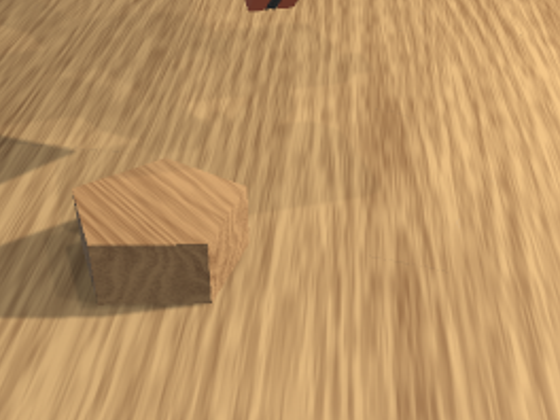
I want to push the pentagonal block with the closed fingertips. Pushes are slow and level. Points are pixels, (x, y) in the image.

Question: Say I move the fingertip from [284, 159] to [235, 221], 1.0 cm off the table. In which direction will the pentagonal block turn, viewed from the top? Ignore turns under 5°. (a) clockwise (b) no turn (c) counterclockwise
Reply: a
